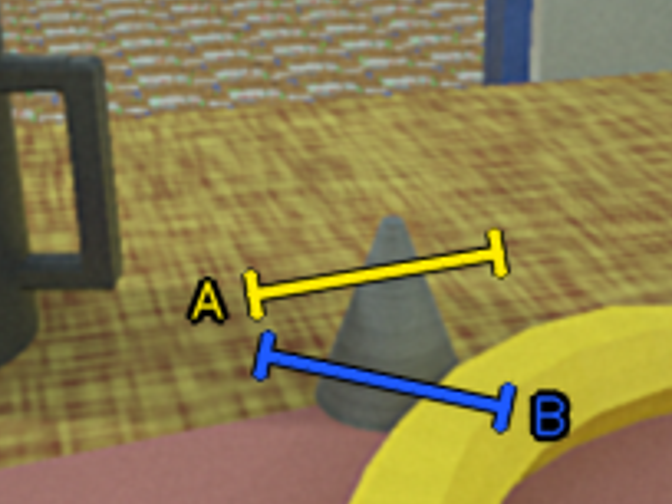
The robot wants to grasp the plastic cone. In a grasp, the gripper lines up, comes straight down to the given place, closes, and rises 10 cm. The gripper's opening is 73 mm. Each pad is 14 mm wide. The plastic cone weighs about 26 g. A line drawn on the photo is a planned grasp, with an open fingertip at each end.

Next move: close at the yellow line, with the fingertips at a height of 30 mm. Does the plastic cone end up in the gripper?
No.
